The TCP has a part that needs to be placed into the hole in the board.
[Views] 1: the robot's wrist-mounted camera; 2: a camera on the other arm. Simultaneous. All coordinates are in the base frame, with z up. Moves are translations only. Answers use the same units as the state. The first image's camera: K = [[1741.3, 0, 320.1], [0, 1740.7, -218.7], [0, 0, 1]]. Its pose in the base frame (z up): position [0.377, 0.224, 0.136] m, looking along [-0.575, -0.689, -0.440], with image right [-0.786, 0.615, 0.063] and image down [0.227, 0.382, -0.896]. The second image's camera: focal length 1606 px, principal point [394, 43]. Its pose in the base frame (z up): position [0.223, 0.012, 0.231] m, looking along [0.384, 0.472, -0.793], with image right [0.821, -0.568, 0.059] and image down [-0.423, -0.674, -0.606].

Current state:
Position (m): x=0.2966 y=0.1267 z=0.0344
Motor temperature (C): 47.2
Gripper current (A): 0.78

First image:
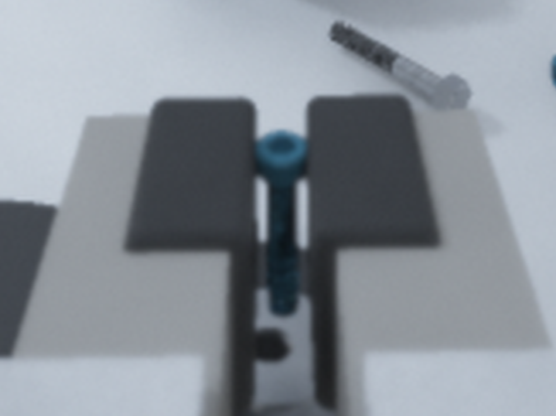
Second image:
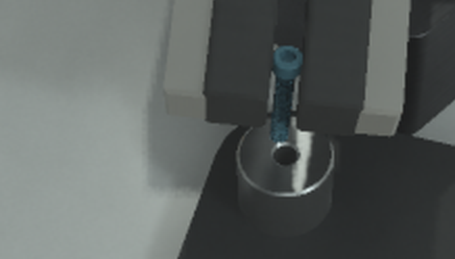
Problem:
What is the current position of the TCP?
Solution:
x=0.2966 y=0.1267 z=0.0344
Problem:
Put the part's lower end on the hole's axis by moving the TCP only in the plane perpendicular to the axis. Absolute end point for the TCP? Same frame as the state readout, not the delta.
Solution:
x=0.2974 y=0.1260 z=0.0344
